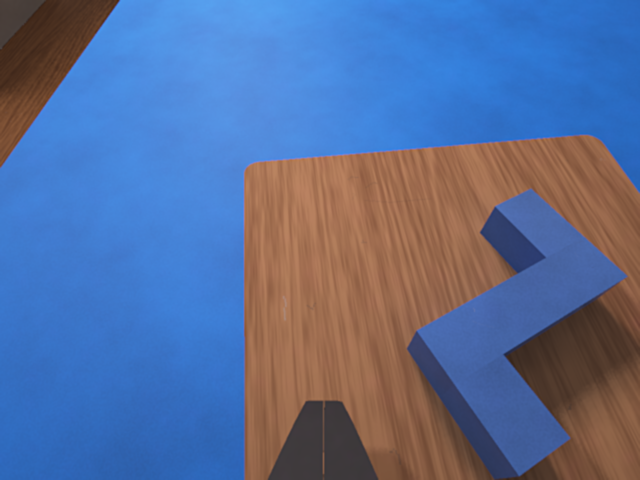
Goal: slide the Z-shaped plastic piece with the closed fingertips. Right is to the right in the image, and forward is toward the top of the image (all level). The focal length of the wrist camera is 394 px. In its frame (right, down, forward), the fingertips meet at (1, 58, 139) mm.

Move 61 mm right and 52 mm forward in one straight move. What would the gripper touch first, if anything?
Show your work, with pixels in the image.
Path of the gripper's tip: (323, 405) to (467, 274)
Height above the table: 16 mm to 16 mm
After 39 mm, a finger hits the Z-shaped plastic piece at (416, 332).
Answer: The Z-shaped plastic piece
